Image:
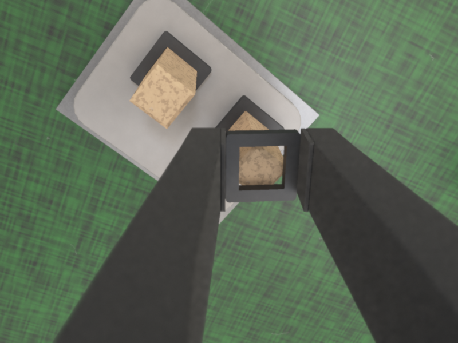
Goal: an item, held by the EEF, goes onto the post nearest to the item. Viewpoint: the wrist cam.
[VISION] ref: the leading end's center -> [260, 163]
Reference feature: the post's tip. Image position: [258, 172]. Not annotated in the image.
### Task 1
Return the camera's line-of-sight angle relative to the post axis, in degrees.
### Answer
24 degrees

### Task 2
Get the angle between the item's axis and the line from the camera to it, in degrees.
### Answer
24 degrees

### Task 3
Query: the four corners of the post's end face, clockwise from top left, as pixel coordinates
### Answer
[256, 149], [283, 170], [260, 195], [233, 175]

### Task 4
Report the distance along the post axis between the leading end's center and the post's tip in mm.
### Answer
1.6 mm

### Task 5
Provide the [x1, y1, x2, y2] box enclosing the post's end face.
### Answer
[233, 149, 283, 195]

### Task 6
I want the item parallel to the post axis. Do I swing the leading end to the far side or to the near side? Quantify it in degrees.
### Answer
Far side, 1 degree

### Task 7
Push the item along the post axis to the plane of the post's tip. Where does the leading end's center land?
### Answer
[259, 162]

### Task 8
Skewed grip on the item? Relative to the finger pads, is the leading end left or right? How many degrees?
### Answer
Left, 4 degrees

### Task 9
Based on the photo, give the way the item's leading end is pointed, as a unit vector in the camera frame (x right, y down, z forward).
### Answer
[-0.09, -0.39, 0.92]

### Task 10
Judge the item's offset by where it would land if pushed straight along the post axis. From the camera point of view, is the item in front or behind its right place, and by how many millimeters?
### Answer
In front, 3.6 mm

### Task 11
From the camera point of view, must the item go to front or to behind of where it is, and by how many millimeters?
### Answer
To behind, 3.6 mm

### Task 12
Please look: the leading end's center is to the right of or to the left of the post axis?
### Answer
Right

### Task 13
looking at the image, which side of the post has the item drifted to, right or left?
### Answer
right
